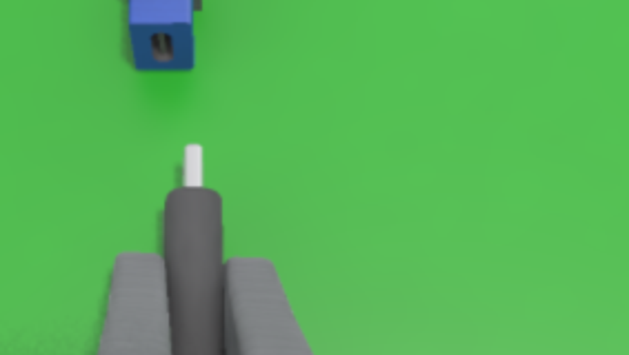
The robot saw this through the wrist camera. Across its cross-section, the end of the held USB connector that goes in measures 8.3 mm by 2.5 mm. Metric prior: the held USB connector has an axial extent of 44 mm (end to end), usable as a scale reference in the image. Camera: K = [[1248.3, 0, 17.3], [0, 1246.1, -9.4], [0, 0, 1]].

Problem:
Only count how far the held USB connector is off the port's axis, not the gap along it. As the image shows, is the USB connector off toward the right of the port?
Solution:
Yes
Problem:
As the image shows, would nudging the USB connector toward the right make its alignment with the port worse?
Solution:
Yes
